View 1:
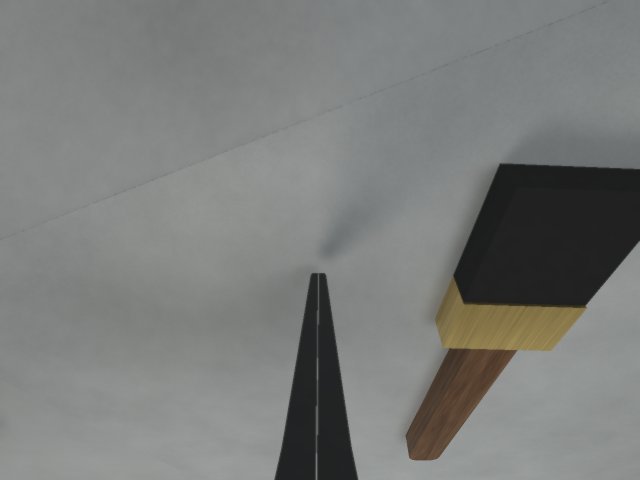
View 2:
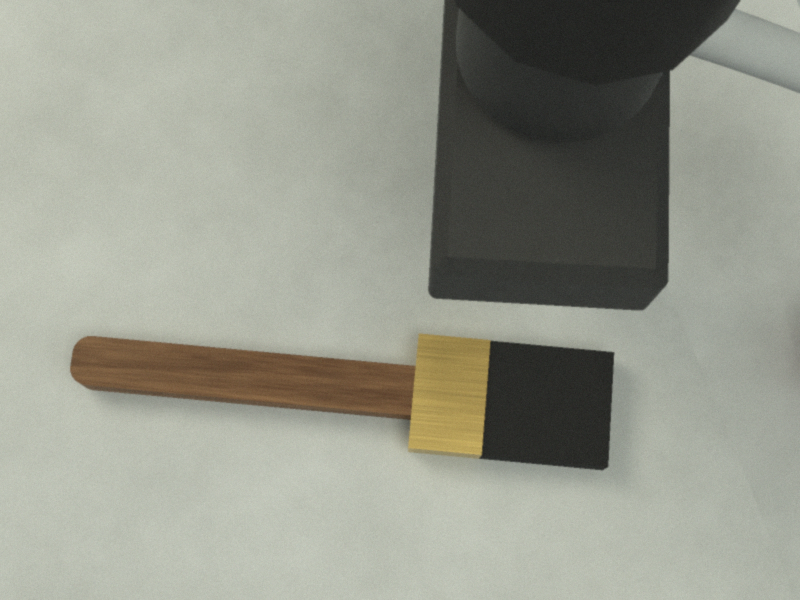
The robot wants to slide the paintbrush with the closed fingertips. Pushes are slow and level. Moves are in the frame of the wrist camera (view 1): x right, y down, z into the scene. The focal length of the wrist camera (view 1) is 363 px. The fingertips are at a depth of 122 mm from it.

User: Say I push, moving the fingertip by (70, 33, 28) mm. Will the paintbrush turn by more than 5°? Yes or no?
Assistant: No
